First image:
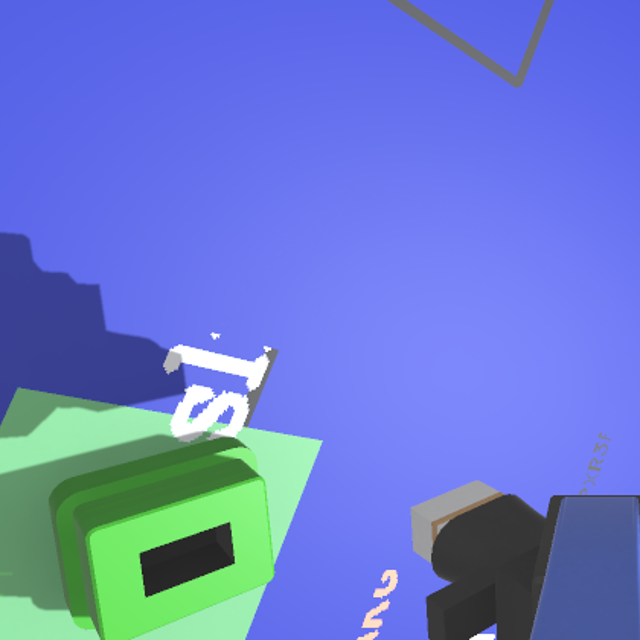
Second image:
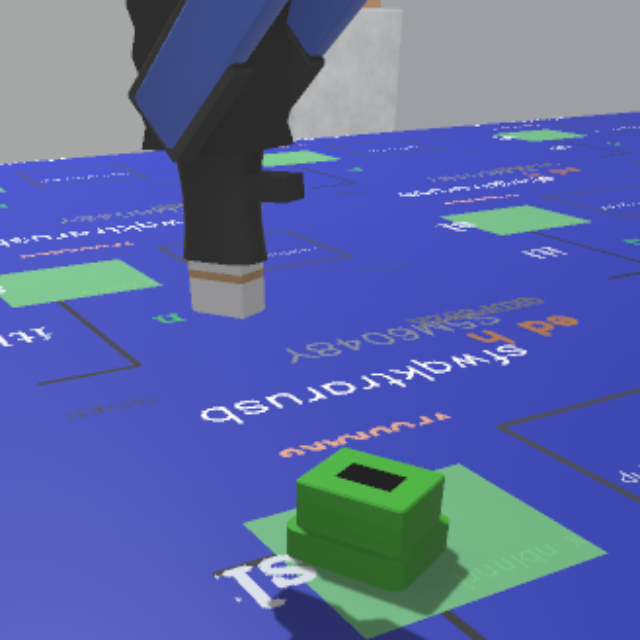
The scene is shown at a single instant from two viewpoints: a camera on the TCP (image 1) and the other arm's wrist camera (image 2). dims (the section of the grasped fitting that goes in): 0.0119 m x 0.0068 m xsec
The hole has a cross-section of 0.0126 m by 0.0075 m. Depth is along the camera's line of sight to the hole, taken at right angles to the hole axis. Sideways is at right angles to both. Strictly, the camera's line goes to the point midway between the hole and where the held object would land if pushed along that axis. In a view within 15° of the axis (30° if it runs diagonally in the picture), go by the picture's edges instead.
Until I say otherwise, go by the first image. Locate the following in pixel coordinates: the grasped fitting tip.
(444, 513)
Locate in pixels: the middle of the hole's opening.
(189, 558)
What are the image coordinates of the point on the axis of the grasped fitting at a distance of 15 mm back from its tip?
(506, 551)
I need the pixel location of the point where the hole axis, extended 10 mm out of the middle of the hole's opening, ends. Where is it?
(209, 586)
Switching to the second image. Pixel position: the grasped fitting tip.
(228, 310)
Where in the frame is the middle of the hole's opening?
(371, 477)
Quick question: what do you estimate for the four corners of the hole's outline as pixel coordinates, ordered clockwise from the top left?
(334, 476), (353, 462), (407, 477), (390, 492)
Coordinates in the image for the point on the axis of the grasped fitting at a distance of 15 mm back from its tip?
(222, 222)
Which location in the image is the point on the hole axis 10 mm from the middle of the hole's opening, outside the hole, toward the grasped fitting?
(374, 429)
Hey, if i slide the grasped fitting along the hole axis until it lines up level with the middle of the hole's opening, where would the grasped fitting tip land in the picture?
(234, 459)
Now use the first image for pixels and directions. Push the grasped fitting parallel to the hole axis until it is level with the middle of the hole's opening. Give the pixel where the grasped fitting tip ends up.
(355, 453)
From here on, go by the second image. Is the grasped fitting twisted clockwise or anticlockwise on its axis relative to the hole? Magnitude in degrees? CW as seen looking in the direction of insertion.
0 degrees
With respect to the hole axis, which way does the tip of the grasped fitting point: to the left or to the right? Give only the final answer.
right
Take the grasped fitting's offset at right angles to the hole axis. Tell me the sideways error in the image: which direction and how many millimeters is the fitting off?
Left, 27.9 mm
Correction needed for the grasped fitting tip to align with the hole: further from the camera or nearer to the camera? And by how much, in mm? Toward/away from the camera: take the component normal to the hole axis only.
7.5 mm nearer
